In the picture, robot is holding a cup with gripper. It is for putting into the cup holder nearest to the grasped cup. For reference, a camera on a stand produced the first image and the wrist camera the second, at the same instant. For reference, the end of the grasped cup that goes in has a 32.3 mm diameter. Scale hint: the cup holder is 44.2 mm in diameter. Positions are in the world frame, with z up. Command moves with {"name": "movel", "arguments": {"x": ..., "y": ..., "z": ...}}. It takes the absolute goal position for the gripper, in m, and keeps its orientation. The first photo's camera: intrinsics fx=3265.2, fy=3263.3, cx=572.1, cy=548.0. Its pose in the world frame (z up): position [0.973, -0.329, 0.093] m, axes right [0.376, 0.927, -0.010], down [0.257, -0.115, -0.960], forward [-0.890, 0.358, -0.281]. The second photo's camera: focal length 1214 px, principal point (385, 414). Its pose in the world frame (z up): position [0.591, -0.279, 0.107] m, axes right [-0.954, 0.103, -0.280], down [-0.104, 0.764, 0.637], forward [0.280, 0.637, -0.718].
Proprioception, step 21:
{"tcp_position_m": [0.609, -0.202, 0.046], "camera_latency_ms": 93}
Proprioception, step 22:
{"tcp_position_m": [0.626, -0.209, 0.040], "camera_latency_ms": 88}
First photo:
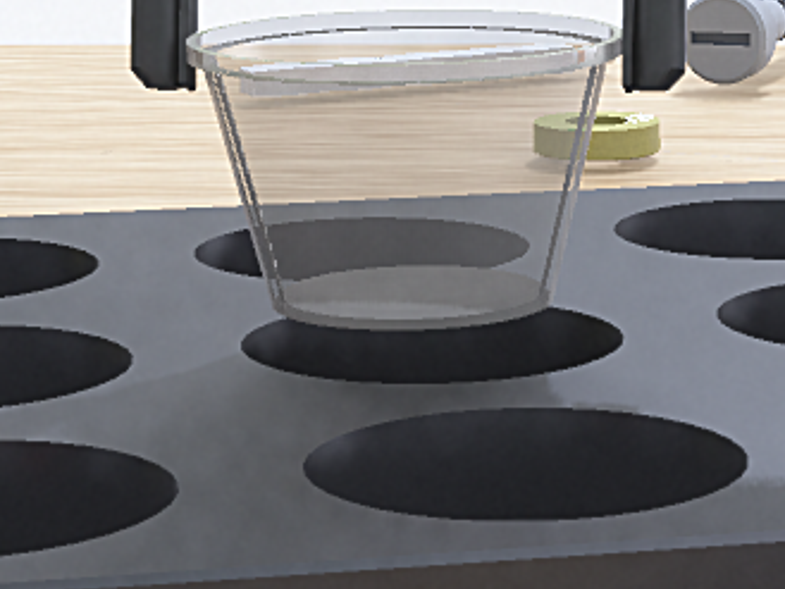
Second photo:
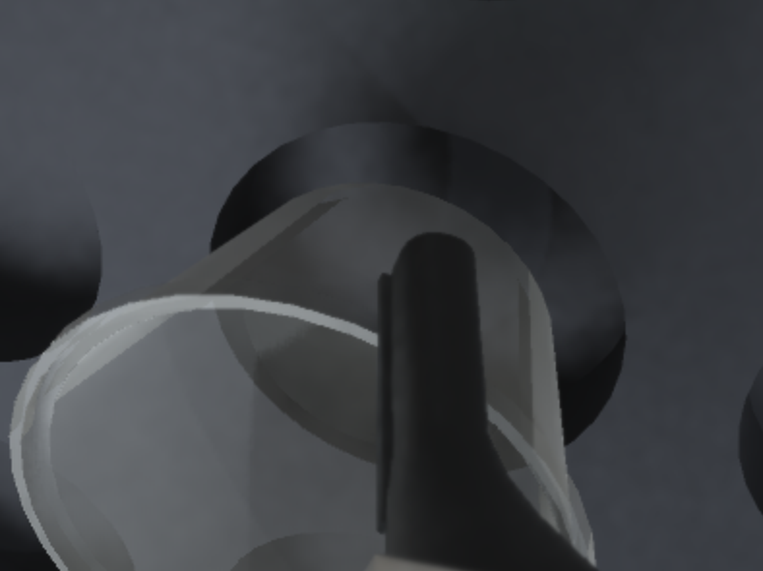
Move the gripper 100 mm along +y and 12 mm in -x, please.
{"name": "movel", "arguments": {"x": 0.614, "y": -0.109, "z": 0.040}}
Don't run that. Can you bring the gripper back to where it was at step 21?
{"name": "movel", "arguments": {"x": 0.609, "y": -0.202, "z": 0.046}}
